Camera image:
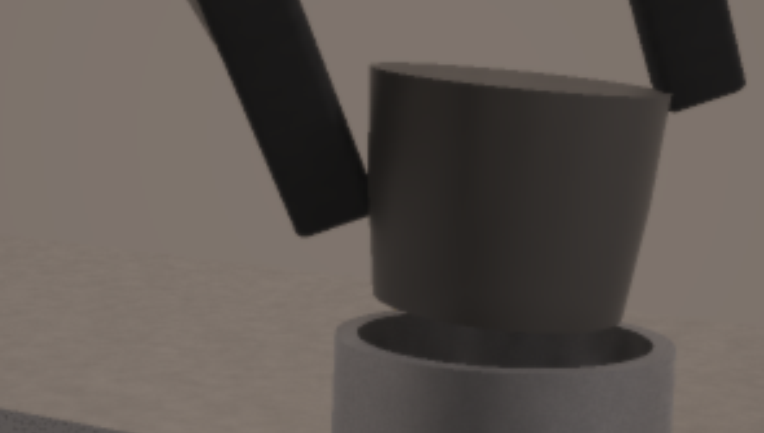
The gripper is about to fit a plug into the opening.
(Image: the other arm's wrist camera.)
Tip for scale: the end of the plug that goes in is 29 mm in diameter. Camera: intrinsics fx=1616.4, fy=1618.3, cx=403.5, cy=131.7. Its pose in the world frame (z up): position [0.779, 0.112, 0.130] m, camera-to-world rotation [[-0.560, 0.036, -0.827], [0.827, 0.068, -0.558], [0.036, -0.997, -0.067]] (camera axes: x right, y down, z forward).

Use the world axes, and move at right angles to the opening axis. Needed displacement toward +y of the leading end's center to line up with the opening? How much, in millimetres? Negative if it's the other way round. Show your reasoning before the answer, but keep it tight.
Move to the right ≈ 0.9 mm, along [-0.50, 0.86, 0.00]
Move away from the viewer ≈ -6.7 mm, along [-0.86, -0.50, 0.00]
y: 0.9 × 0.86 + -6.7 × -0.5 = 4.1 mm
=> 4.1
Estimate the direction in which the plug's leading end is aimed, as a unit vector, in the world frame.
[0.01, -0.06, -1.00]
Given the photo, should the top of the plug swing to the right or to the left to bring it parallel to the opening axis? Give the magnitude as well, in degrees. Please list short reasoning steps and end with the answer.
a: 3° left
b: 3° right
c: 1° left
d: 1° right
Leading end at (497, 303)
20 mm back along its center line: (516, 111)
If it were straight, that would be at (504, 110)
The difference has a component of 11.6 px to the right
At about 9.79 px/mm, that's 11.6 / 9.79 = 1.2 mm
Its top leans asin(1.2 / 20) = 3° that way, so its leading end points to the left
=> a
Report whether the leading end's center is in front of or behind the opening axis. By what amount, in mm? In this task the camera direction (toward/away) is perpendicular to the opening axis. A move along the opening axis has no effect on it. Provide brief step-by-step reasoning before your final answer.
Leading end at (497, 303), opening at (504, 336)
Gap along the axis ≈ 2.2 mm
Pushed straight in, it lands at (496, 324)
Its miss has a component of 12.3 px away from the viewer
Scale that way ≈ 1.84 px/mm
Offset = 12.3 / 1.84 = 6.7 mm
=> 6.7 mm behind
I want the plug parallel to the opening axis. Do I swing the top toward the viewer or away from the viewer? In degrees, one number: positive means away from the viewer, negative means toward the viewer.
2
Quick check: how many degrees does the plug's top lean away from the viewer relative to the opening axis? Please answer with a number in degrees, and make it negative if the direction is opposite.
-2
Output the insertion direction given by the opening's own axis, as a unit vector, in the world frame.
[0.00, 0.00, -1.00]
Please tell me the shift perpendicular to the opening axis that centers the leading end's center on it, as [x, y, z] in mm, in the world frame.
[5.3, 4.1, 0.0]
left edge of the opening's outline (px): (357, 329)
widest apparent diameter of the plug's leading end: 250 px
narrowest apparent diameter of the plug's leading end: 50 px
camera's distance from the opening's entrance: 16.2 cm
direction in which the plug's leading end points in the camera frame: [-0.09, 0.99, 0.10]
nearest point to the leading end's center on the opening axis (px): (505, 315)
